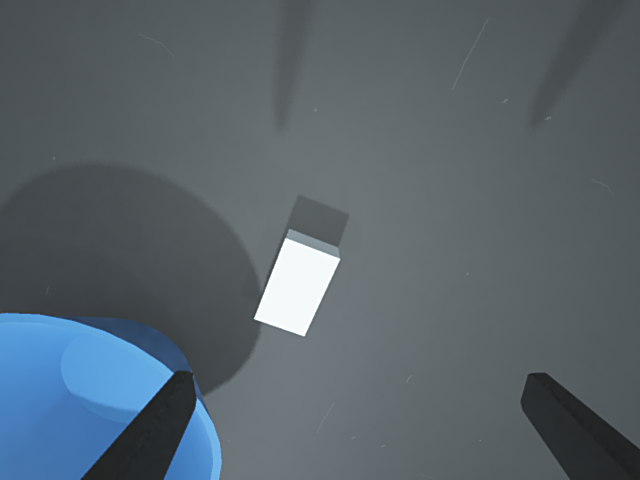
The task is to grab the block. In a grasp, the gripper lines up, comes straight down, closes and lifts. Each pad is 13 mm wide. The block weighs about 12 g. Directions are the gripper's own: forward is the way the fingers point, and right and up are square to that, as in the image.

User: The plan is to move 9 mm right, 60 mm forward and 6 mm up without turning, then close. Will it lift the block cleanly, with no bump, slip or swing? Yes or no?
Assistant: Yes

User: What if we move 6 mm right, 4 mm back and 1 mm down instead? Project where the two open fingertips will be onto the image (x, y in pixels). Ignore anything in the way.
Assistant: (209, 402) and (554, 405)

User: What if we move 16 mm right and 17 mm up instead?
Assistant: (246, 334) and (601, 336)
